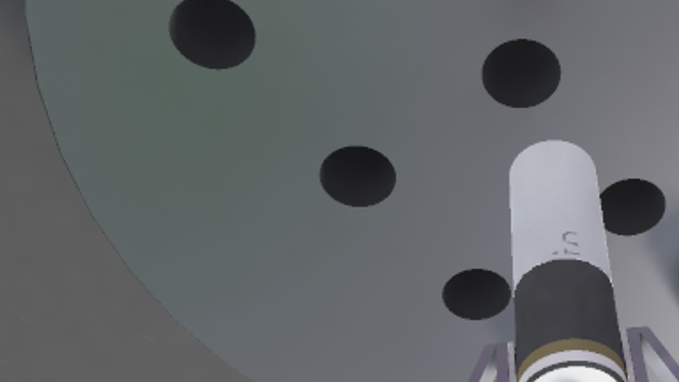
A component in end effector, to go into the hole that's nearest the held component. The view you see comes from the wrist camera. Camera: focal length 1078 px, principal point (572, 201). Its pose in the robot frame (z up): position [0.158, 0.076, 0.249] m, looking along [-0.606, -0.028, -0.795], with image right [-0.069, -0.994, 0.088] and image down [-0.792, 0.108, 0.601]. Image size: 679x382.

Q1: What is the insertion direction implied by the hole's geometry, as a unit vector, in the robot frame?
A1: [0.00, 0.00, -1.00]
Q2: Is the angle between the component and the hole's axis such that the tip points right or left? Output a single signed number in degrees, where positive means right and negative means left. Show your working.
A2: Tip at (552, 175)
30 mm back along its center line: (563, 297)
If it were straight, that would be at (567, 296)
The difference has a component of 4.0 px left
At about 6.99 px/mm, that's 4.0 / 6.99 = 0.6 mm
Its tail end leans asin(0.6 / 30) = 1° that way, so its tip points right
So: +1
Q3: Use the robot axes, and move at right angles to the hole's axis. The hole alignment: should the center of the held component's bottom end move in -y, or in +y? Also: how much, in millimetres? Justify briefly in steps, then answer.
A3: Move right ≈ -3.5 mm, along [0.00, -1.00, 0.00]
Move away from the camera ≈ 0.4 mm, along [-1.00, 0.00, 0.00]
y: -3.5 × -1.0 + 0.4 × 0.0 = 3.5 mm
So: +y, 3.5 mm
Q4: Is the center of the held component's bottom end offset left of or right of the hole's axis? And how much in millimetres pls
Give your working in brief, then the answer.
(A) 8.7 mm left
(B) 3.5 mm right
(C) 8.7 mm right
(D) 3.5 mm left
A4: Tip at (552, 175), hole at (521, 74)
Gap along the axis ≈ 34.3 mm
Pushed straight in, it lands at (539, 70)
Its miss has a component of 18.5 px right
Scale that way ≈ 5.25 px/mm
Offset = 18.5 / 5.25 = 3.5 mm
So: B
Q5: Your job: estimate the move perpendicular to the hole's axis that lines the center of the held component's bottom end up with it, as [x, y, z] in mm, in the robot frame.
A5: [-0.5, 3.5, 0.0]
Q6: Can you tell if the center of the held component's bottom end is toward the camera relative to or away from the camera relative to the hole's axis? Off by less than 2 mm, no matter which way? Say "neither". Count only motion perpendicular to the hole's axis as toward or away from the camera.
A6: neither
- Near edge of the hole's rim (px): (517, 39)
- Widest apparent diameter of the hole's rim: 79 px
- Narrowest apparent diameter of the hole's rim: 69 px
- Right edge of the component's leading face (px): (595, 170)
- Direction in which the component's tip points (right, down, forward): [-0.07, -0.60, 0.80]
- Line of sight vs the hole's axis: 30°
